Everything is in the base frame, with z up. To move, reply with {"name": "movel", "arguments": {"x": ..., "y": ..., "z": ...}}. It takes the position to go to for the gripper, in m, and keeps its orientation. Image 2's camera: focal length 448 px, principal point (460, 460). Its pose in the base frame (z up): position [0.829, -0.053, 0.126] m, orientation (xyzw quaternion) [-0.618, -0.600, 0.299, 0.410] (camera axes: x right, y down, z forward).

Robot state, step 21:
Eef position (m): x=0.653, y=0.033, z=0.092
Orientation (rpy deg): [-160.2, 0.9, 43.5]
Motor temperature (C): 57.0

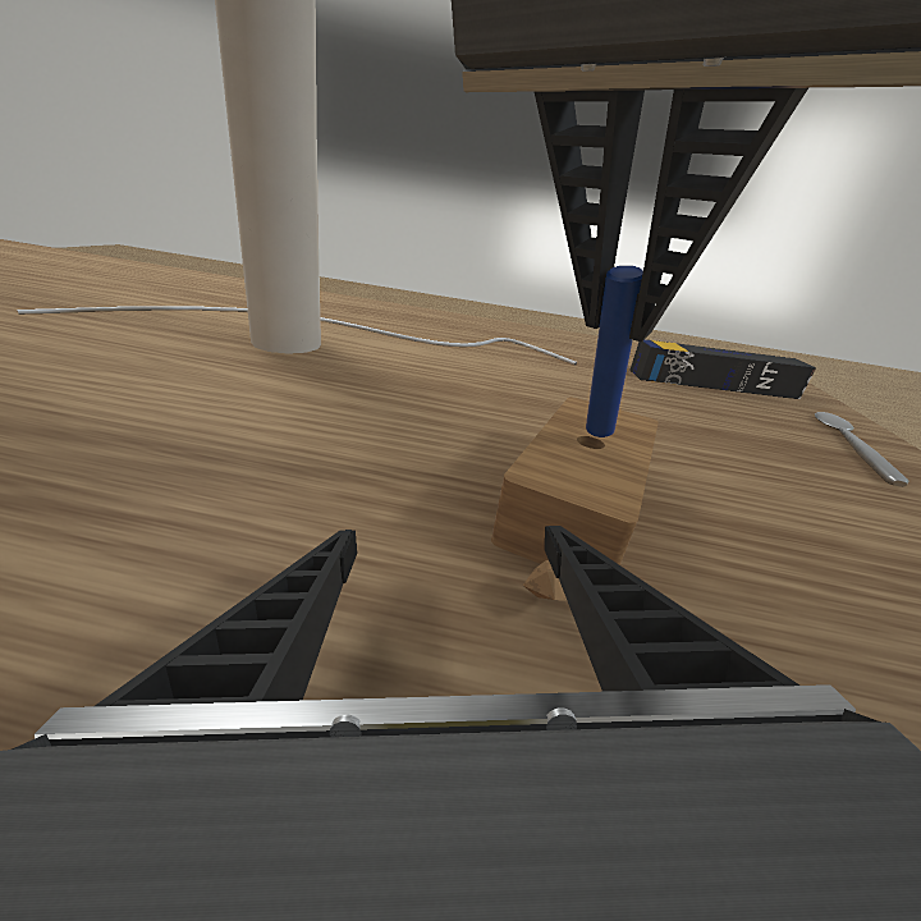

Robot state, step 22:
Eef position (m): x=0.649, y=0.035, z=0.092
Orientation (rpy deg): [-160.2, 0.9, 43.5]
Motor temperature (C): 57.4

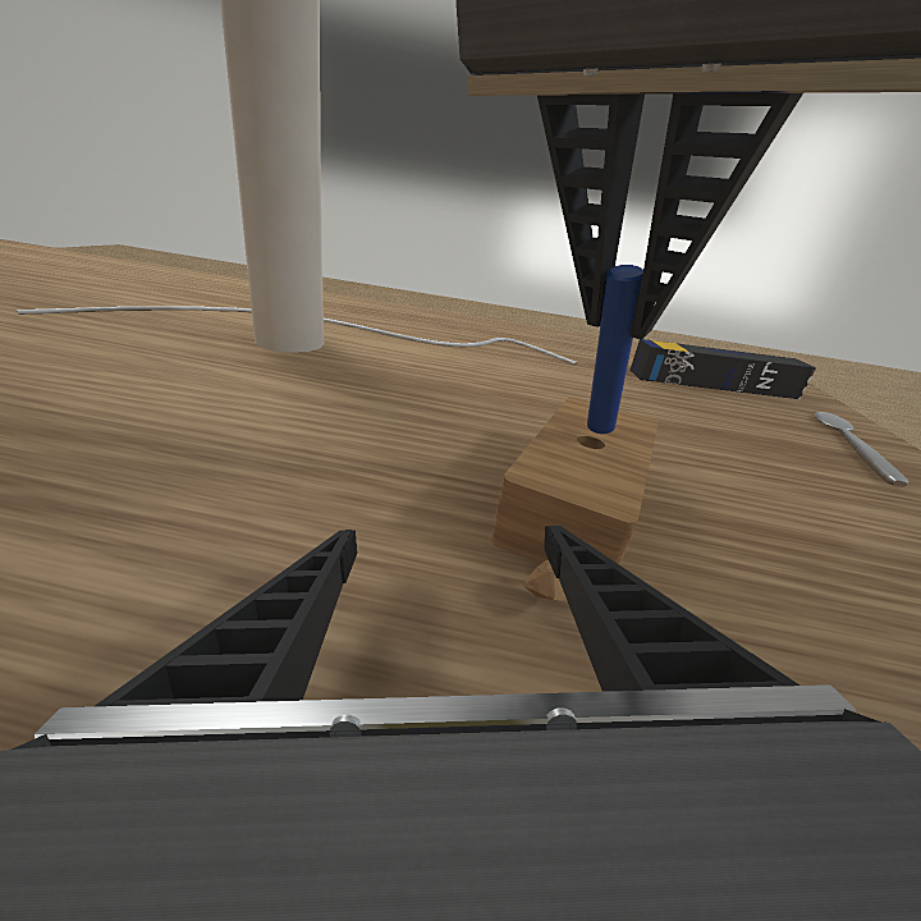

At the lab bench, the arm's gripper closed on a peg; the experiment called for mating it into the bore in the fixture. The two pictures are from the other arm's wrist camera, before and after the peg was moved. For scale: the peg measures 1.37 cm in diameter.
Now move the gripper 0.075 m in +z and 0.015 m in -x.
{"name": "movel", "arguments": {"x": 0.634, "y": 0.035, "z": 0.167}}

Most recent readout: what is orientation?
[-160.2, 0.9, 43.5]
